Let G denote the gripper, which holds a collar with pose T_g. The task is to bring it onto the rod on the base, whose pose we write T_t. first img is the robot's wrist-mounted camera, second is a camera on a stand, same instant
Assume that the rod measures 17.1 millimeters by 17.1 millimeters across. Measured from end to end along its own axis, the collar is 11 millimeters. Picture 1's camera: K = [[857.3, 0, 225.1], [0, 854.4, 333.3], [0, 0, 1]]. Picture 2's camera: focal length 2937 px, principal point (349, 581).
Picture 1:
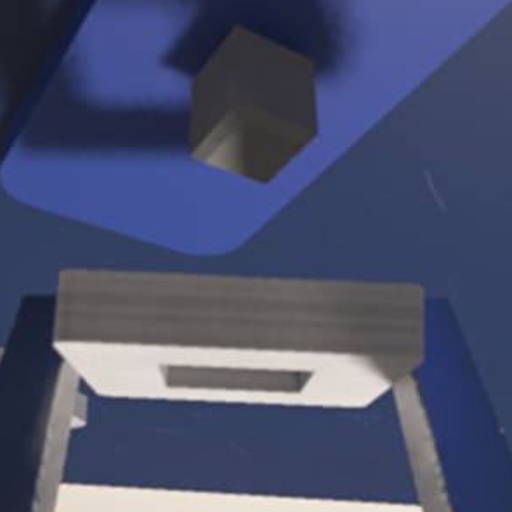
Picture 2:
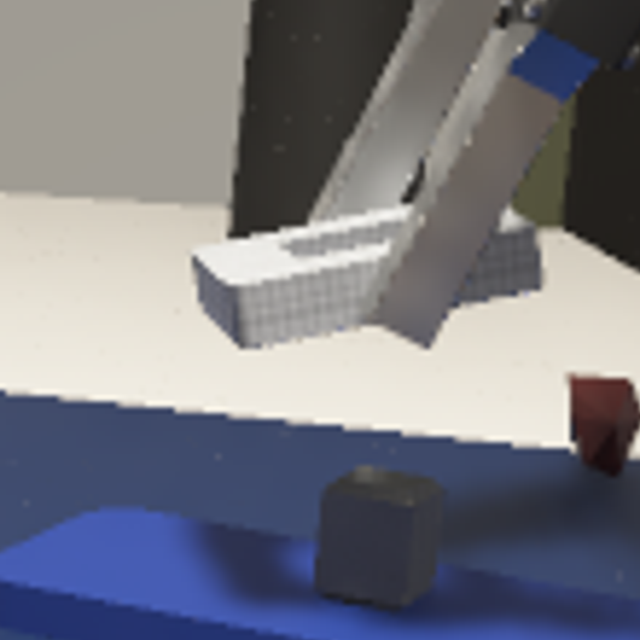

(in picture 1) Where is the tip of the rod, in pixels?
(253, 154)

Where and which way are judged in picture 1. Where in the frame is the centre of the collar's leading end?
(237, 317)

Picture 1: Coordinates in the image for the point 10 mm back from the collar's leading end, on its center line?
(234, 375)

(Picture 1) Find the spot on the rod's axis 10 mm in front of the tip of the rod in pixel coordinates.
(255, 198)

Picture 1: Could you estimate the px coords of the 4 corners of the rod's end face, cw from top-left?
(242, 120), (304, 145), (264, 184), (204, 162)

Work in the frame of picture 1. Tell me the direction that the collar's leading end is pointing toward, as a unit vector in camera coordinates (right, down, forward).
[0.04, -0.98, 0.21]

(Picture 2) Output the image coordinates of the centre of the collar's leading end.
(366, 298)

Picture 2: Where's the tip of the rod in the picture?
(385, 478)

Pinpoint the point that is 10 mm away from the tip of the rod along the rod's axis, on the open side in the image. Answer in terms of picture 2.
(390, 422)

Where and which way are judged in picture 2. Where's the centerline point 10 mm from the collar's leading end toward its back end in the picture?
(356, 242)

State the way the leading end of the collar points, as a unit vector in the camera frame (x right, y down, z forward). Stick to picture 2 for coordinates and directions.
[0.17, 0.95, 0.26]

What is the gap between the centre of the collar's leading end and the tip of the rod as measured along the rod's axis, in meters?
0.031 m

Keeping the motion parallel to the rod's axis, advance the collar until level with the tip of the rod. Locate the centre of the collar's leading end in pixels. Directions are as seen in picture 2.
(349, 471)

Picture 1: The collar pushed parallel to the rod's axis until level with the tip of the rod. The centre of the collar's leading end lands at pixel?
(234, 173)

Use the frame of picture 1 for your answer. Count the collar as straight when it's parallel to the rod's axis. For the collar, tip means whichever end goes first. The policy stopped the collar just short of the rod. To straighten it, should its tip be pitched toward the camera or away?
Its tip should be pitched away from the camera.

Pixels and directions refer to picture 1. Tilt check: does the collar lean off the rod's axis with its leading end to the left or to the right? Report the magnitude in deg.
Right, 4 degrees

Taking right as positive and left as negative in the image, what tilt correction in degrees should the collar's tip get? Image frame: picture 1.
-4°

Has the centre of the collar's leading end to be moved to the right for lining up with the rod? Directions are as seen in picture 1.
Yes

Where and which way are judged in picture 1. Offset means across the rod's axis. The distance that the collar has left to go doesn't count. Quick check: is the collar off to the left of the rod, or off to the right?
It's off to the left.

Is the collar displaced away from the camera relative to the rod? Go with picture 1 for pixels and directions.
Yes

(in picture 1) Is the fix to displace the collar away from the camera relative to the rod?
No

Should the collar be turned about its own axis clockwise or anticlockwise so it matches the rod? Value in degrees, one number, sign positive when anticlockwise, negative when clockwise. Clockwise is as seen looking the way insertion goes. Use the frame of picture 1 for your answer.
-30
